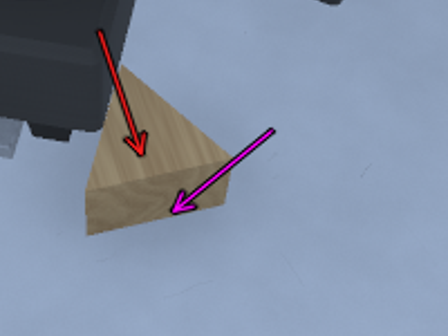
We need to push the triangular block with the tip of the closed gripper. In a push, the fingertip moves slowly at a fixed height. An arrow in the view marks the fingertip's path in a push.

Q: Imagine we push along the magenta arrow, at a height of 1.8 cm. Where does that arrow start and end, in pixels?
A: From (271, 131) to (174, 210)

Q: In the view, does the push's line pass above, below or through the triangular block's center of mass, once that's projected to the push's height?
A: Below it

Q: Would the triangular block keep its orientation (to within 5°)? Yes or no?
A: No
